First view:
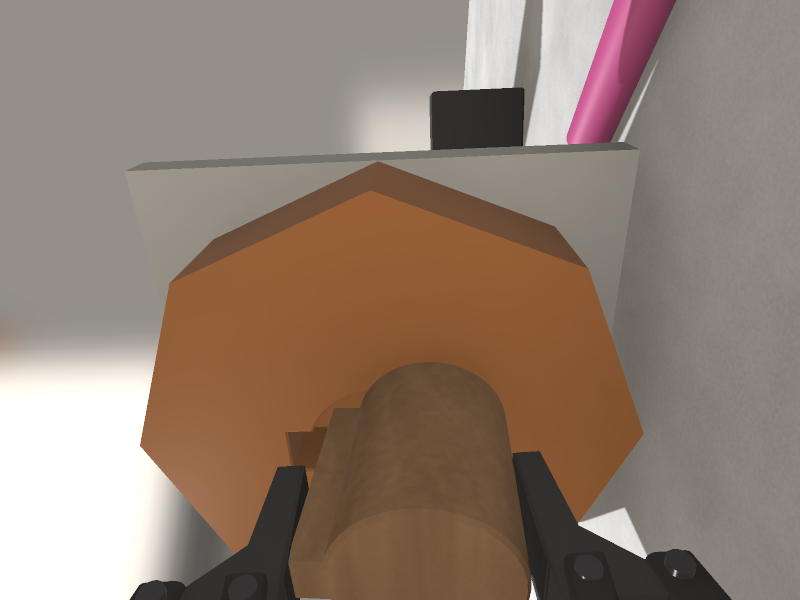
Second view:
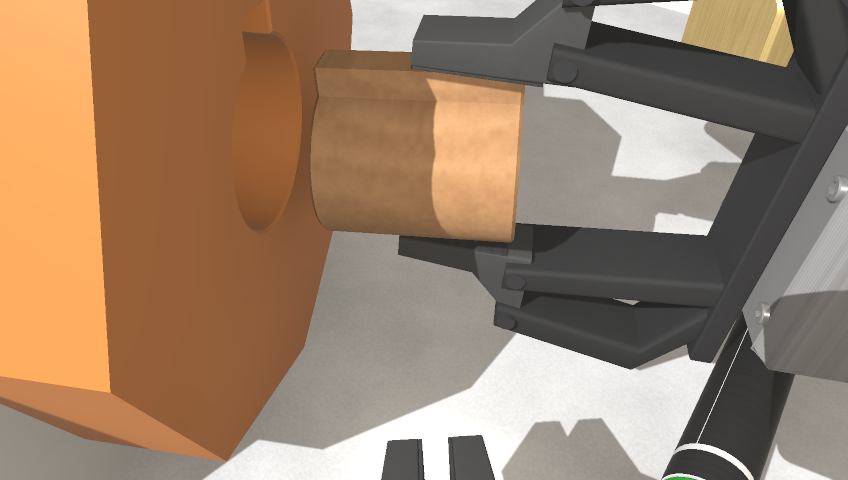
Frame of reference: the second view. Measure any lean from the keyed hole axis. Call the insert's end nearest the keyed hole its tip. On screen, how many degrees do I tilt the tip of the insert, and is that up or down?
3°, up

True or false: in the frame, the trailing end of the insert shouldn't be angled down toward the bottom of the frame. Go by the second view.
False

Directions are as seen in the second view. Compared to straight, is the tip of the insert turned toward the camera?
No

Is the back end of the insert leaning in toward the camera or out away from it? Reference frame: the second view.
toward

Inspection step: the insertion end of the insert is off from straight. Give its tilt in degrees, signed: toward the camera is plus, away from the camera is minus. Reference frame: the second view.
-2°

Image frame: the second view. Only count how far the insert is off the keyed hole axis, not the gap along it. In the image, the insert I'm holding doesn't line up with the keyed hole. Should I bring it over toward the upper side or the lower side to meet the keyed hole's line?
upper

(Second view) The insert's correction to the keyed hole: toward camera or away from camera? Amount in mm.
Toward camera, 20.9 mm.
